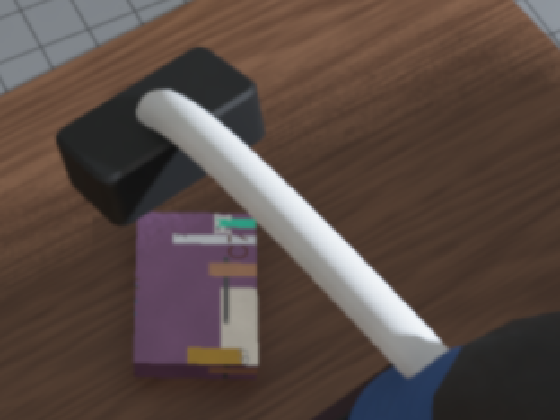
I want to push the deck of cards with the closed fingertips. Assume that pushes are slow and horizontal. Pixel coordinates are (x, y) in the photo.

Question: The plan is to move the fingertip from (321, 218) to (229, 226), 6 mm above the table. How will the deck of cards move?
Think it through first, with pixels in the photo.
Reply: In the photo, it goes mostly left.
The center of mass is at (195, 294).
The push's line passes above the center of mass.
Pushing left, above the center of mass, turns it counterclockwise.
Answer: It slides, and turns counterclockwise by about 20° (seen from above).
